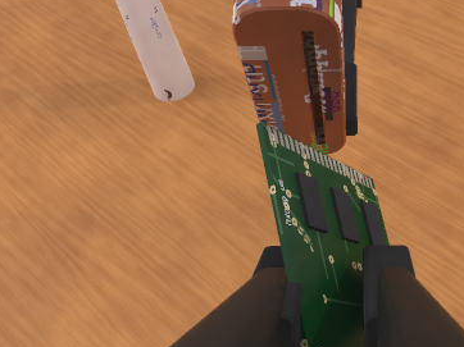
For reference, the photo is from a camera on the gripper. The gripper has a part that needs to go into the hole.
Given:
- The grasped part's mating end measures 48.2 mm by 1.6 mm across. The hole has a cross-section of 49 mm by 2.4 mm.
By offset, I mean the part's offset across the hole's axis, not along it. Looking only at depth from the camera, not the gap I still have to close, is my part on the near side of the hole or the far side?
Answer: It's on the far side.
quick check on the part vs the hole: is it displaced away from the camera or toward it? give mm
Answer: away from the camera, 9 mm
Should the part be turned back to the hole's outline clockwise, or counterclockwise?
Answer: clockwise
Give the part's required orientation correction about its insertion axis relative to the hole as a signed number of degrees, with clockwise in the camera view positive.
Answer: 31°
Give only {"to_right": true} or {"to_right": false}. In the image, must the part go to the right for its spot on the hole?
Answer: {"to_right": false}
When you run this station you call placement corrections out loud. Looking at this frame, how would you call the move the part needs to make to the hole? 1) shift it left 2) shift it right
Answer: 1
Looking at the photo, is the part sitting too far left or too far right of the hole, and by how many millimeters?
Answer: Too far right, 2 mm
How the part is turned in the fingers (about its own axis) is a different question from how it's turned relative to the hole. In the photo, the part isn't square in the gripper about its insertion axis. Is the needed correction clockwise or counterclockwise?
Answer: Clockwise
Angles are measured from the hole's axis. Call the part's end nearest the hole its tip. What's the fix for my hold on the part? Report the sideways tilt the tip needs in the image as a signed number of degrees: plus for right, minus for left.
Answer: 12°
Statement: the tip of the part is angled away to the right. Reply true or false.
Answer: false
